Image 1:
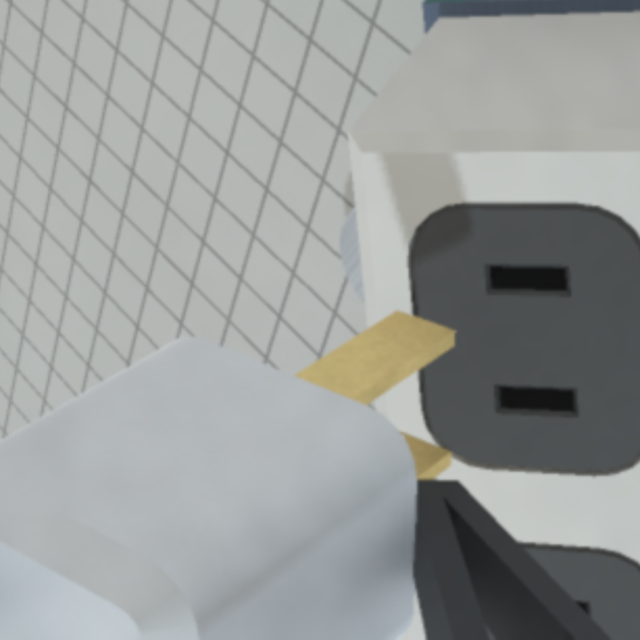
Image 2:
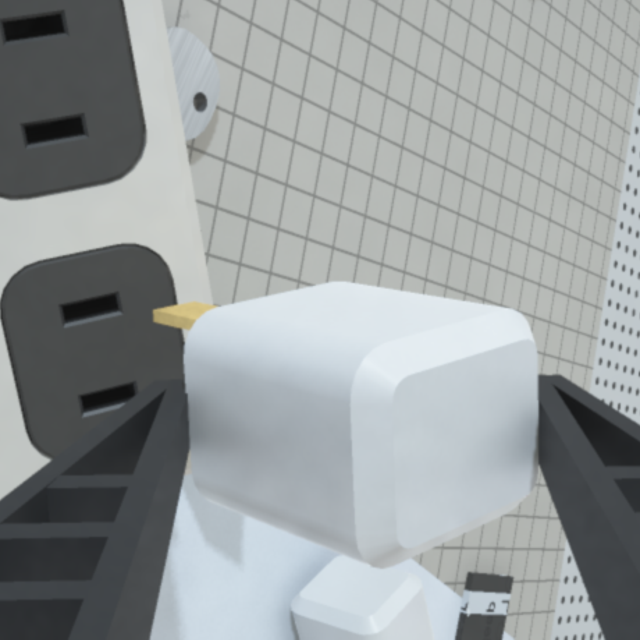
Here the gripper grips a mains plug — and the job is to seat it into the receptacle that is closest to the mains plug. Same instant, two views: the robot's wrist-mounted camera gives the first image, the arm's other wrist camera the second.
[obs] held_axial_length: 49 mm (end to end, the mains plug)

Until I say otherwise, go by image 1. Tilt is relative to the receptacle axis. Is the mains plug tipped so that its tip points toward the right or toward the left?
Its tip points toward the right.
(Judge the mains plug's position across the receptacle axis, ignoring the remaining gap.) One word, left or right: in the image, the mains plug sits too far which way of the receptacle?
left
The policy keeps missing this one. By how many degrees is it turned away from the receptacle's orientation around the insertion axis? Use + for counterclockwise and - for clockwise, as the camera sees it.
-7°
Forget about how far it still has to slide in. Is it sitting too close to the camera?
No
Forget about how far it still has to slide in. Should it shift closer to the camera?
Yes
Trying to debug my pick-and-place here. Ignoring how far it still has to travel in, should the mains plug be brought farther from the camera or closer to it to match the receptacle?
Closer
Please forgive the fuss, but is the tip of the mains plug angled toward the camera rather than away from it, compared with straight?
Yes
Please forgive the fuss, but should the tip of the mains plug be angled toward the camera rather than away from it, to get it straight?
No
